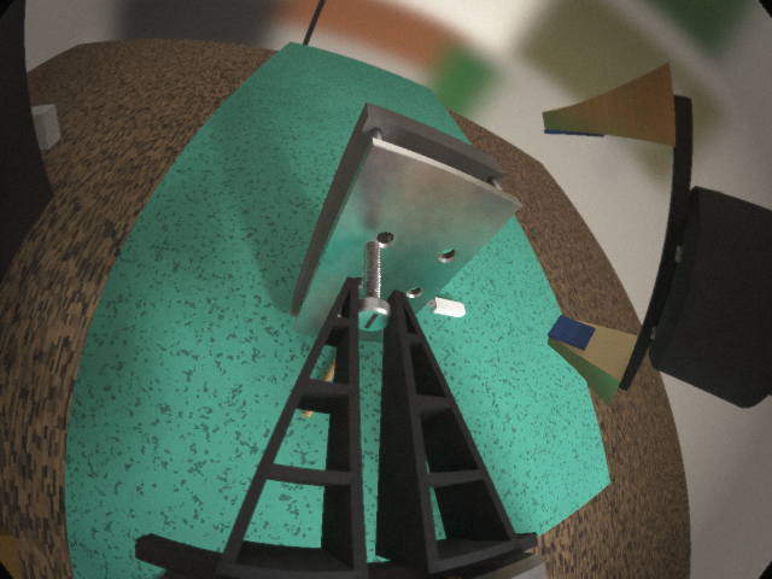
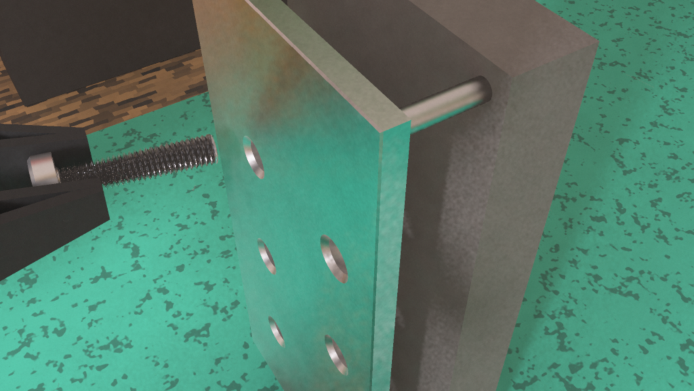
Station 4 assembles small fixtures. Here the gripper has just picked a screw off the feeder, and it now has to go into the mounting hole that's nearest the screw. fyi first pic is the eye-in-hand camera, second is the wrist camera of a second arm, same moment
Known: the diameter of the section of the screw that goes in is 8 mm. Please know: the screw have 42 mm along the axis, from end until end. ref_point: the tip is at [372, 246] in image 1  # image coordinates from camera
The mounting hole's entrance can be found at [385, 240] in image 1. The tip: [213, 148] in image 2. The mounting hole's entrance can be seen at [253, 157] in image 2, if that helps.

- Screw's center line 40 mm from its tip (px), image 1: [371, 316]
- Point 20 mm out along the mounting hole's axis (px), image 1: [389, 271]
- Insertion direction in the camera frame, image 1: [-0.10, -0.83, 0.55]
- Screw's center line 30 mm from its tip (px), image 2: [90, 176]
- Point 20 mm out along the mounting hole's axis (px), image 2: [178, 187]
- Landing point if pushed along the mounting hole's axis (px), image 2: [239, 138]
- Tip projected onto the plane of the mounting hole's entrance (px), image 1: [371, 235]
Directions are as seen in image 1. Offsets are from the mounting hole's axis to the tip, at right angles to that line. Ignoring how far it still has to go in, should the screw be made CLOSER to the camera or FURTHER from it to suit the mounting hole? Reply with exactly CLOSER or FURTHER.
FURTHER
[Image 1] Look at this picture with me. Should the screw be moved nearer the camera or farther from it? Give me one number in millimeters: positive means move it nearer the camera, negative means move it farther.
-4.1 mm
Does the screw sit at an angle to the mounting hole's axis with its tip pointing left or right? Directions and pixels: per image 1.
Right
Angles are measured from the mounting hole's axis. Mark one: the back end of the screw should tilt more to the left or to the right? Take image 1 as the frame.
right
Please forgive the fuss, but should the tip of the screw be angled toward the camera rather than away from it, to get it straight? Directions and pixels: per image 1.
Yes
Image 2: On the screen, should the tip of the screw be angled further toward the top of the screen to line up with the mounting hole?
Yes
